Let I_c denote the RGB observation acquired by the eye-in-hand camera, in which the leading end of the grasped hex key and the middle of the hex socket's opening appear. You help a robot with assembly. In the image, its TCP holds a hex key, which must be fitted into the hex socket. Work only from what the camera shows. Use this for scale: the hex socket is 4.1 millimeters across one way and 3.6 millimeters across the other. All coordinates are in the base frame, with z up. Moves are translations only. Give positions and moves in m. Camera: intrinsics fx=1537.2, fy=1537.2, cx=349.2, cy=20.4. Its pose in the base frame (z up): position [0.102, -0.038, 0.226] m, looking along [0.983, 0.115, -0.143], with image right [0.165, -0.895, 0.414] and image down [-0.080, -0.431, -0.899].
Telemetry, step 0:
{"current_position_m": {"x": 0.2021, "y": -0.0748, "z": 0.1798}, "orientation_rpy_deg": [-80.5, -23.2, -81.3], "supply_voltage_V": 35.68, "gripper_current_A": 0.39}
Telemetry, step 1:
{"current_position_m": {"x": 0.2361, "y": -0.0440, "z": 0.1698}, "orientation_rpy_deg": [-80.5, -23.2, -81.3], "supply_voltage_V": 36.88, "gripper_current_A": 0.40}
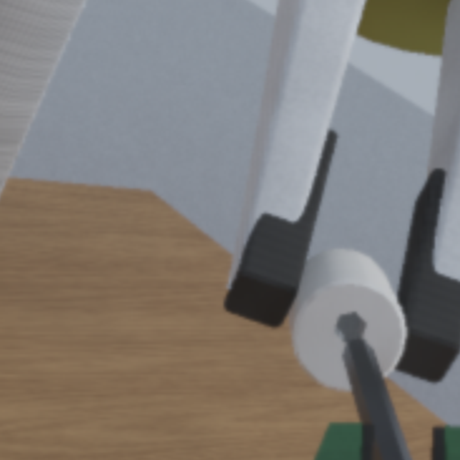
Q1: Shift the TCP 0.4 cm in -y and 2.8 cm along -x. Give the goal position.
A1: {"x": 0.2081, "y": -0.0480, "z": 0.1698}

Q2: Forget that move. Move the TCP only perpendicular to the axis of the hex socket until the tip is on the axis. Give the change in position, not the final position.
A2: {"x": 0.0000, "y": 0.0000, "z": 0.0000}

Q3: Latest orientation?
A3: [-80.5, -23.2, -81.3]

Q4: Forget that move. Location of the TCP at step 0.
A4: {"x": 0.2021, "y": -0.0748, "z": 0.1798}
